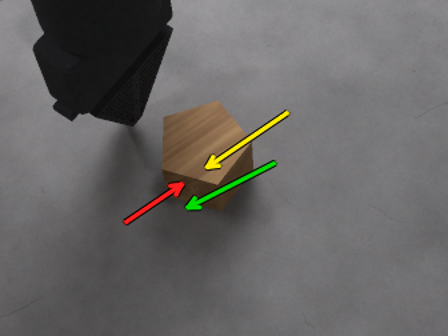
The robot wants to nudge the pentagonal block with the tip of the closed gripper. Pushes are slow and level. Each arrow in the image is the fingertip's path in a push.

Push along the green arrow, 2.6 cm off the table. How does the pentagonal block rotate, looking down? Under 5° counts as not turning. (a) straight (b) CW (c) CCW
b
